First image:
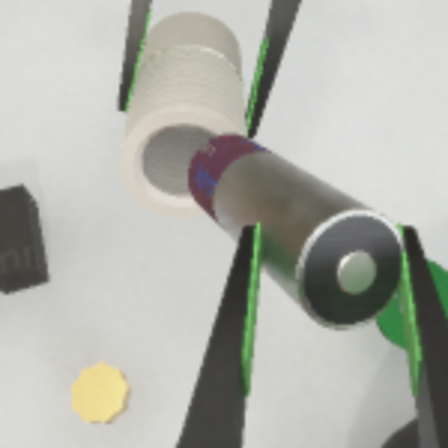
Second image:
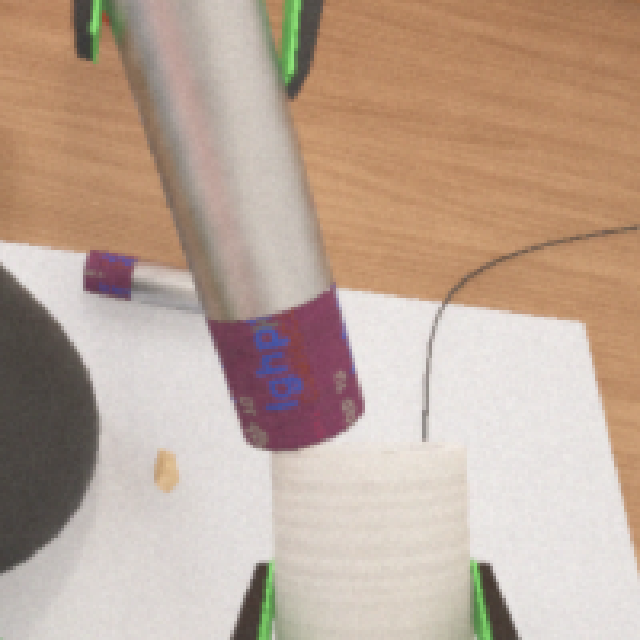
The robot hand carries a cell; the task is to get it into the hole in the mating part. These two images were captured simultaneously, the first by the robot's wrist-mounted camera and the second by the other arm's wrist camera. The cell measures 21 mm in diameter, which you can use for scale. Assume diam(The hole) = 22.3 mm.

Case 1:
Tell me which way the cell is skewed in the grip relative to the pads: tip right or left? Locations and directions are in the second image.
Right
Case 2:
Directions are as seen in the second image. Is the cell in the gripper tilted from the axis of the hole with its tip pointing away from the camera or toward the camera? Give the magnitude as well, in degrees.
24.3° away
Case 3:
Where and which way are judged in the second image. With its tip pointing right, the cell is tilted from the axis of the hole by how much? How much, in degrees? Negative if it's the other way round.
11.9
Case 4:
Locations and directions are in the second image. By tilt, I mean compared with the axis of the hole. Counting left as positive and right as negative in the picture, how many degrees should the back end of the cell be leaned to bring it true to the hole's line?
-11.9°
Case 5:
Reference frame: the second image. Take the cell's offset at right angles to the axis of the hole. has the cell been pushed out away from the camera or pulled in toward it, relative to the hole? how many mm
pulled in toward the camera, 3 mm
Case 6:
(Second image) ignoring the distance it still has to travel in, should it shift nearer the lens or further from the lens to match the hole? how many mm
further from the lens, 3 mm
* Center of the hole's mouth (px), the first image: (184, 166)
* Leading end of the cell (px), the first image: (227, 174)
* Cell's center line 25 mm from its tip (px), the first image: (261, 200)
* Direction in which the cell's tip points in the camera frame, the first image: [-0.41, -0.10, 0.91]
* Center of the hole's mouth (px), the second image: (368, 448)
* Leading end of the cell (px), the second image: (304, 420)
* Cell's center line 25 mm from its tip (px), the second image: (264, 280)
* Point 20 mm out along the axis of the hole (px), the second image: (364, 332)
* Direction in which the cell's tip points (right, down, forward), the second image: [0.23, 0.89, 0.39]
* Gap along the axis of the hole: 0.5 cm
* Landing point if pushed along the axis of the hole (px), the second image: (305, 451)
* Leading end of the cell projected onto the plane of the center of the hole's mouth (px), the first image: (227, 162)
